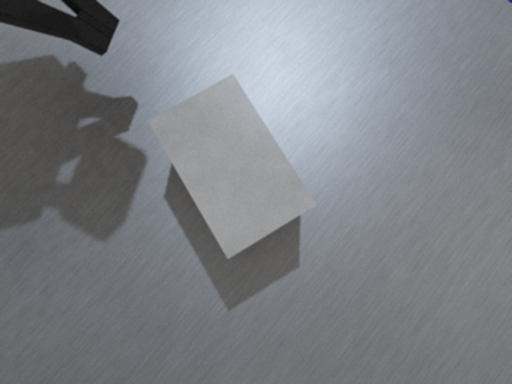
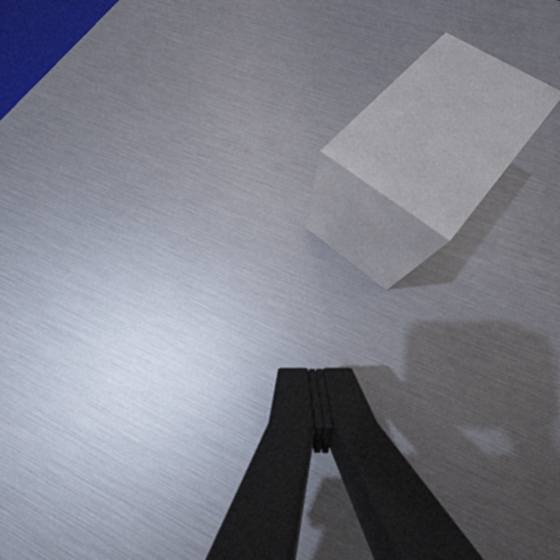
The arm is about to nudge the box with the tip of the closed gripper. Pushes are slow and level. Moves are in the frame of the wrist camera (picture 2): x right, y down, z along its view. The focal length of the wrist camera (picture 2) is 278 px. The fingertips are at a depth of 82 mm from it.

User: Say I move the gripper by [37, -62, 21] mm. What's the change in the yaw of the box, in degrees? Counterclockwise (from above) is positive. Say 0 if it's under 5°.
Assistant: 0

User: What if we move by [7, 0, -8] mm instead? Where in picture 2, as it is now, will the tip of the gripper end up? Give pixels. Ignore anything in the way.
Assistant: [345, 392]

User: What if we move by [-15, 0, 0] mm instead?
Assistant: [263, 380]

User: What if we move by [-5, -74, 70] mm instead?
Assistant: [289, 199]

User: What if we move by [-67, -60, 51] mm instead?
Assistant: [161, 216]

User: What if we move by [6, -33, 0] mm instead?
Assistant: [333, 270]

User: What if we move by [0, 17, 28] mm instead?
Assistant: [305, 399]

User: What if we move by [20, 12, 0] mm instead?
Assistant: [382, 422]
